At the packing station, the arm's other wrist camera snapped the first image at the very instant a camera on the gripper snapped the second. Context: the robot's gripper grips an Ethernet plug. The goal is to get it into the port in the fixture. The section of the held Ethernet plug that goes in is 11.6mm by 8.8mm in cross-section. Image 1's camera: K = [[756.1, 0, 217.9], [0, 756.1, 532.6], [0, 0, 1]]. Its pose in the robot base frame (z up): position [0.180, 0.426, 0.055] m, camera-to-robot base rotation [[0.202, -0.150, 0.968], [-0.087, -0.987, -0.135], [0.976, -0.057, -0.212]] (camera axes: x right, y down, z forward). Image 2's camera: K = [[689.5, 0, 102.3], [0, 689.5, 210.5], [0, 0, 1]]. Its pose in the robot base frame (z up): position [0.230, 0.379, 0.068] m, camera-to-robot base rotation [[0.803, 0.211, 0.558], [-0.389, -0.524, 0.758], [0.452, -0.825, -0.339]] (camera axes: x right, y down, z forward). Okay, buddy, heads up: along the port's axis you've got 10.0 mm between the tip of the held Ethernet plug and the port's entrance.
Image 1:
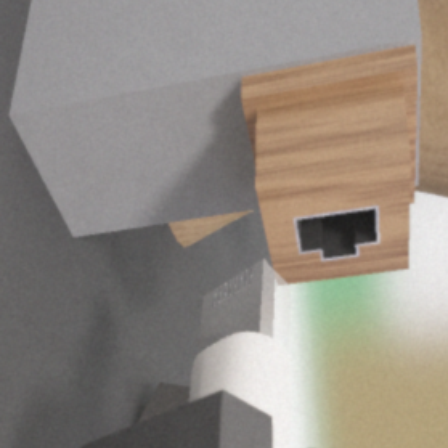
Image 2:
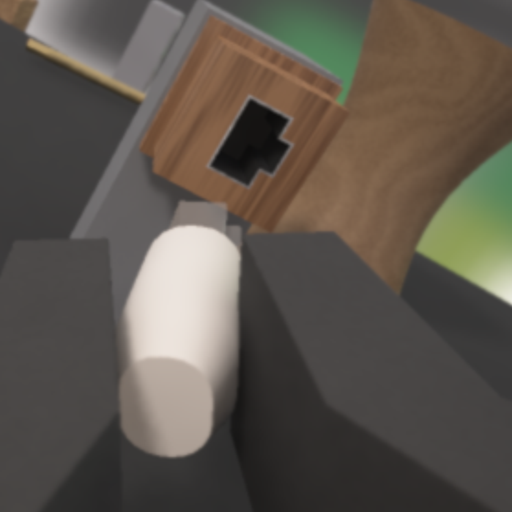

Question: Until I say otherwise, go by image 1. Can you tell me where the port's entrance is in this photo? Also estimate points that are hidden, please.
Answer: (337, 230)

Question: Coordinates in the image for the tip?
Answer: (246, 290)

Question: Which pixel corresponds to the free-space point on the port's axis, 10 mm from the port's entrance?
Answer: (339, 282)

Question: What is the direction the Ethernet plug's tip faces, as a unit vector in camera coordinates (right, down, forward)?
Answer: [0.06, -0.86, 0.50]

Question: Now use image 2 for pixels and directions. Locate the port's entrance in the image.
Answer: (249, 143)

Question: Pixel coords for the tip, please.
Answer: (202, 240)

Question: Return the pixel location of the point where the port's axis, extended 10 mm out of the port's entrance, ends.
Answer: (257, 160)

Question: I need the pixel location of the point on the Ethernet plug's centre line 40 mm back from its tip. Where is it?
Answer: (170, 382)

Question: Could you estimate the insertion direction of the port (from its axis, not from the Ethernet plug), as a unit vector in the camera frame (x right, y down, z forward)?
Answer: [0.09, -0.34, 0.94]

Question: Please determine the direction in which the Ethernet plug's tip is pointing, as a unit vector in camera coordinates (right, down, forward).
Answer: [0.21, -0.28, 0.94]

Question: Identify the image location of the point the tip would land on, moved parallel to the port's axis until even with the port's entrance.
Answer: (198, 216)

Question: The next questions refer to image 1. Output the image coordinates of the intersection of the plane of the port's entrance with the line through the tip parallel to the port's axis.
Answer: (247, 239)

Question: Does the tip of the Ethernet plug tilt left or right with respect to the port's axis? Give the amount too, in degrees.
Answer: Right, 1°

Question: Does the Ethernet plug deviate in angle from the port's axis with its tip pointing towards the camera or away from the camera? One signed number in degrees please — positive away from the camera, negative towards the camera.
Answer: 8

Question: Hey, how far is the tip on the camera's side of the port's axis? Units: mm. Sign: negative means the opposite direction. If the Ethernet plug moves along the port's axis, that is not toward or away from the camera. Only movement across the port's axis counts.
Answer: -1.0

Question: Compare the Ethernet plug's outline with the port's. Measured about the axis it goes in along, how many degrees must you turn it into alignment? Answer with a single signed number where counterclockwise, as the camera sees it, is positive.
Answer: -28 degrees

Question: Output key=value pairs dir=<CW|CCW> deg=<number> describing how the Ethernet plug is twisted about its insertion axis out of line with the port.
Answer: dir=CCW deg=28

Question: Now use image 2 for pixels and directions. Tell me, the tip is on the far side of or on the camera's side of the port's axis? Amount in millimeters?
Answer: Far side, 9.4 mm

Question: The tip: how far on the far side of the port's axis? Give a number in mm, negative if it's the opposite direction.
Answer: 9.4

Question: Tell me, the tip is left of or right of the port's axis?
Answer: Left

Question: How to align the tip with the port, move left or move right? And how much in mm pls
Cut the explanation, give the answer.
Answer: Right, 10.2 mm

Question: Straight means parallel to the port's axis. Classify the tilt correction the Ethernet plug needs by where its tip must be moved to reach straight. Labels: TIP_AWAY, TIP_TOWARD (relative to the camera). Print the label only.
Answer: TIP_TOWARD
